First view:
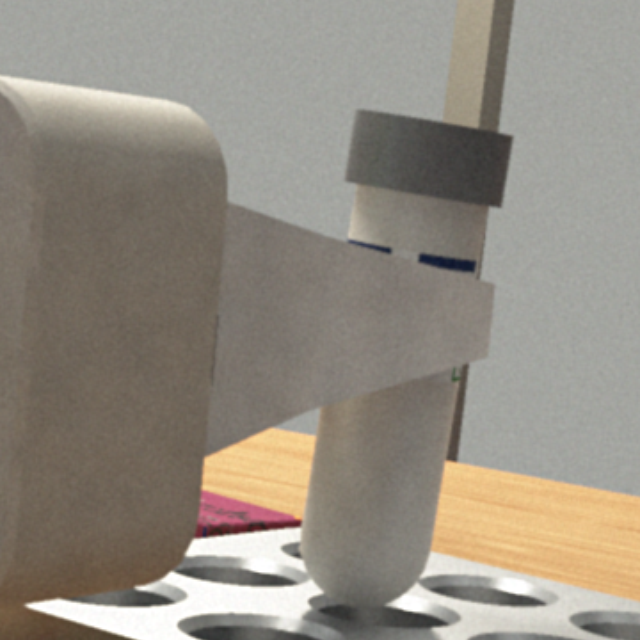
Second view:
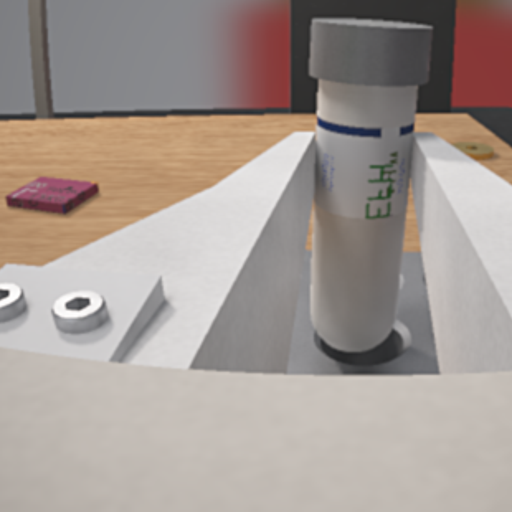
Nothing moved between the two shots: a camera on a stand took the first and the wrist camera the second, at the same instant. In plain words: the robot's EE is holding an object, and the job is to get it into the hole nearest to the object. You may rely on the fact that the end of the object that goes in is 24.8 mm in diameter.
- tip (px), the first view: (355, 604)
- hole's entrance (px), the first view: (384, 609)
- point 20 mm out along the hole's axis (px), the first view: (397, 506)
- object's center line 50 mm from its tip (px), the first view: (398, 344)
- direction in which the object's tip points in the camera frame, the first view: [-0.17, 0.98, 0.08]
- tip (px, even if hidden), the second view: (351, 344)
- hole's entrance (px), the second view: (362, 336)
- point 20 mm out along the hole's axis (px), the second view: (363, 279)
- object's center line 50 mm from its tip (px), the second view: (361, 184)
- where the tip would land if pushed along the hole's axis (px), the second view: (351, 346)
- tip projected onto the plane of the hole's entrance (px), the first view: (354, 608)

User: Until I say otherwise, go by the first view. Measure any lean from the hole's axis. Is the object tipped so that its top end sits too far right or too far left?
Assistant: right

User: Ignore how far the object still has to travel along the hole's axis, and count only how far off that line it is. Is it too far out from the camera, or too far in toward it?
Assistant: Too far in toward the camera, 2.3 mm.

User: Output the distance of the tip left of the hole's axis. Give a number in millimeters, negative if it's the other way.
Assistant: 5.6

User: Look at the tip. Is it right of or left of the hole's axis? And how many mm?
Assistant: left, 5.6 mm

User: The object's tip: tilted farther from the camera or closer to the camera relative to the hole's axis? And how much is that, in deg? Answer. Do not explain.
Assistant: 0°

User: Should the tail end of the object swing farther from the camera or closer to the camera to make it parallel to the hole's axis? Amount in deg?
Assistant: 0°

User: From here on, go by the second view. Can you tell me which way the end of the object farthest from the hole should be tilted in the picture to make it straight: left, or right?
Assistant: Left
